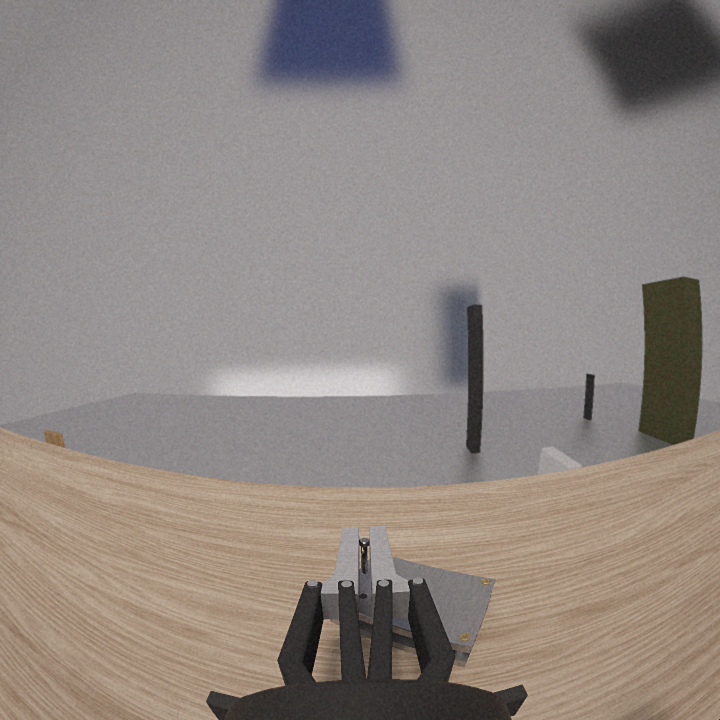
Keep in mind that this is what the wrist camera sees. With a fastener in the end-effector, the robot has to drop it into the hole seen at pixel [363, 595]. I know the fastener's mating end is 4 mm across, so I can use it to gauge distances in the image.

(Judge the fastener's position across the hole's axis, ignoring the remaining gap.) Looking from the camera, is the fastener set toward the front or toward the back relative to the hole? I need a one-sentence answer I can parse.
It is set toward the back.
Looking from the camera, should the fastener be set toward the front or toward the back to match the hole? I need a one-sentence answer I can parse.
It should be set toward the front.
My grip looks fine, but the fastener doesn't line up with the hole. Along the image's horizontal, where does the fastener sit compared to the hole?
To the right of it.
